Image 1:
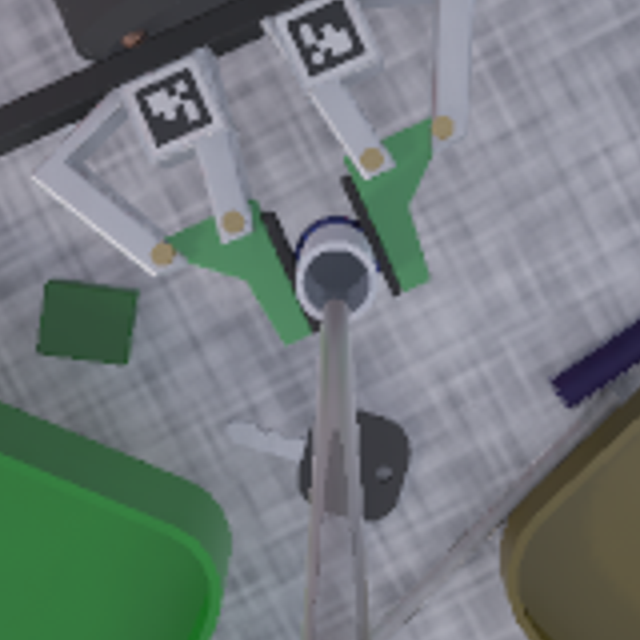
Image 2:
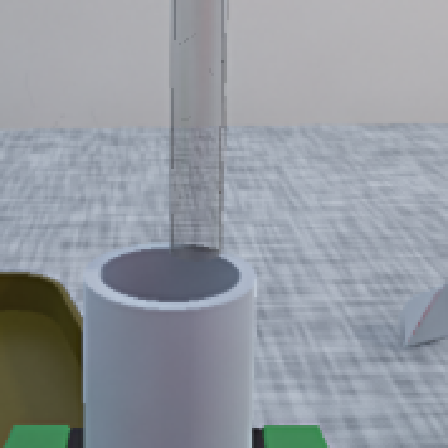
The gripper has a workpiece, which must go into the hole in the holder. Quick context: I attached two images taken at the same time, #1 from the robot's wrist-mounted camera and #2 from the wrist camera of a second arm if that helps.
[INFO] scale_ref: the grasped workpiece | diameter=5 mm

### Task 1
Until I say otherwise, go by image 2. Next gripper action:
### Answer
Move the workpiece 4.8 mm toward the viewer. Then push it straight in.
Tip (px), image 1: (335,312)
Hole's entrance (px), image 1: (336,282)
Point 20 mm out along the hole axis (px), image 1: (336,300)
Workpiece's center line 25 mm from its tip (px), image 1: (335,339)
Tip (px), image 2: (195,251)
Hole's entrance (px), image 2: (169,272)
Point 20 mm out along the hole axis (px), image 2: (173,38)
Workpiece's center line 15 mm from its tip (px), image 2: (197,87)
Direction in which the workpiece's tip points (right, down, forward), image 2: [-0.01, 0.99, 0.15]
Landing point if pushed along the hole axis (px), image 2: (195,252)
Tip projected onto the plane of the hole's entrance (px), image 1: (335,312)

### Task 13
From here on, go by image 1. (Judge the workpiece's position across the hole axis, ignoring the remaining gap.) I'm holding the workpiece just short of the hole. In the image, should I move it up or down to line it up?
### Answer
up

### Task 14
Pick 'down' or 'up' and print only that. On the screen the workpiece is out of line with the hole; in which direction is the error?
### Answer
down
